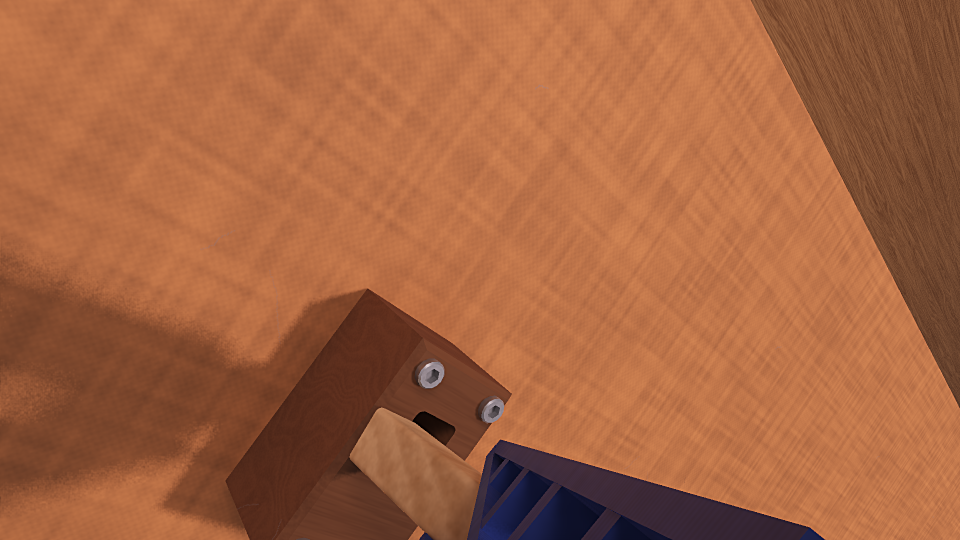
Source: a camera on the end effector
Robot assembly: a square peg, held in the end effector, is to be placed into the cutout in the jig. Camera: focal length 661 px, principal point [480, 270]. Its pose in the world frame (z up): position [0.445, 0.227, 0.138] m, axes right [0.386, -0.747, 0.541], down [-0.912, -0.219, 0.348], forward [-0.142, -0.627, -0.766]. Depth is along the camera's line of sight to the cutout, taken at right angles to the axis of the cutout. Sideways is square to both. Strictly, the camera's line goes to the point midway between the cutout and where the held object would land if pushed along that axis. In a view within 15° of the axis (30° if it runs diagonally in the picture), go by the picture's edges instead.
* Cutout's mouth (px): [422, 442]
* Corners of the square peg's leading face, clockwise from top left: [379, 405], [418, 424], [389, 475], [347, 459]
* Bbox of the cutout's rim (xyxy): [385, 409, 458, 474]
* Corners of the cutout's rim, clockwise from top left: [420, 409], [458, 428], [424, 474], [385, 458]
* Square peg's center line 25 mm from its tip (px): [453, 500]
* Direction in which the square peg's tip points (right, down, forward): [-0.62, -0.24, 0.75]
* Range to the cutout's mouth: 15.5 cm
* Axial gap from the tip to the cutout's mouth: 2 mm
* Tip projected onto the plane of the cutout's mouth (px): [379, 435]
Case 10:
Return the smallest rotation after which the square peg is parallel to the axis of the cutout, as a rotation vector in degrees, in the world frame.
[-2, -7, 0]
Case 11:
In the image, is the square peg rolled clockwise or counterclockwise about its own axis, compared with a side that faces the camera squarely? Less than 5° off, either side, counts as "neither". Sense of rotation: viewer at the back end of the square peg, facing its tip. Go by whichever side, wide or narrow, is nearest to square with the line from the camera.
Counterclockwise
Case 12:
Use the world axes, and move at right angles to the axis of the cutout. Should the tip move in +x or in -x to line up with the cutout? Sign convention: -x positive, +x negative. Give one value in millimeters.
1
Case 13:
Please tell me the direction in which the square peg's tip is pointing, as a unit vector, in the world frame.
[-0.12, 0.04, -0.99]
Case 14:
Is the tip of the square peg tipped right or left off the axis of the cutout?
Left
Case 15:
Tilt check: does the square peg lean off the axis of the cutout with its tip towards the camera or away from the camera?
Away
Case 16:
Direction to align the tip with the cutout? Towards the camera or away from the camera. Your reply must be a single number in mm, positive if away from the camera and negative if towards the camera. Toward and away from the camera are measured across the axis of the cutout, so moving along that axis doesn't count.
11
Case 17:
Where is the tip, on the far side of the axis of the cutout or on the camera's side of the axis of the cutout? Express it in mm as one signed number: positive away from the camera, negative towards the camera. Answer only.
-11
